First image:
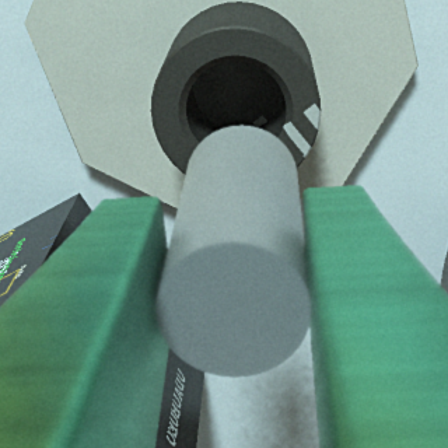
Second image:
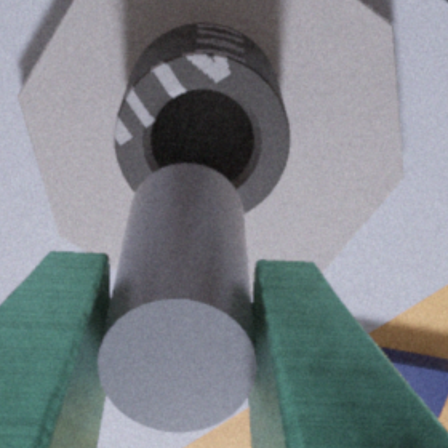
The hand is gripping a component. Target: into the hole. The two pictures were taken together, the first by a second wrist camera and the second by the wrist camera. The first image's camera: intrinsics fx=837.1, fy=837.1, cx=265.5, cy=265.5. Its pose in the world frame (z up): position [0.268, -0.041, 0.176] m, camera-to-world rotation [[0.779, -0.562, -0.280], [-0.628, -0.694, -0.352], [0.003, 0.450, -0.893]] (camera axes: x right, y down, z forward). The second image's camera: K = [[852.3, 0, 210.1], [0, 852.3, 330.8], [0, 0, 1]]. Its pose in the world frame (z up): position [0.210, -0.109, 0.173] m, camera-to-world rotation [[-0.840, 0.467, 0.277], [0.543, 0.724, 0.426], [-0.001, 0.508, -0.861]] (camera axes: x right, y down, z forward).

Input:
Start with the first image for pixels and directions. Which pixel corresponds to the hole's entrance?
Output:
(236, 113)
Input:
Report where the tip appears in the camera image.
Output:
(242, 179)
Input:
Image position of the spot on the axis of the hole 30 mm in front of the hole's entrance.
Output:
(230, 172)
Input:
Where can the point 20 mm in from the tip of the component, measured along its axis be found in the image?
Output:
(238, 237)
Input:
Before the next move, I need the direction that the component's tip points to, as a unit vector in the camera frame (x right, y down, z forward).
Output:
[0.00, -0.45, 0.89]
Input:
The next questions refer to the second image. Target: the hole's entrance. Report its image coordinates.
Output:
(202, 143)
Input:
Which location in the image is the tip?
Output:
(186, 218)
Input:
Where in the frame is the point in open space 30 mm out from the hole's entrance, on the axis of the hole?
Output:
(200, 210)
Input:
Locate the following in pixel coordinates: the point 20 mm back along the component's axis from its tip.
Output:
(182, 285)
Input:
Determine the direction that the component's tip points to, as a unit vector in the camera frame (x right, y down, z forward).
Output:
[0.00, -0.51, 0.86]
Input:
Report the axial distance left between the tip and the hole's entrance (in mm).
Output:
33.1
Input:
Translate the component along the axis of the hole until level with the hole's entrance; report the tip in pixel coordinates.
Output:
(191, 142)
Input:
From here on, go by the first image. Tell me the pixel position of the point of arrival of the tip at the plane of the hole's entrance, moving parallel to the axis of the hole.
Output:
(246, 113)
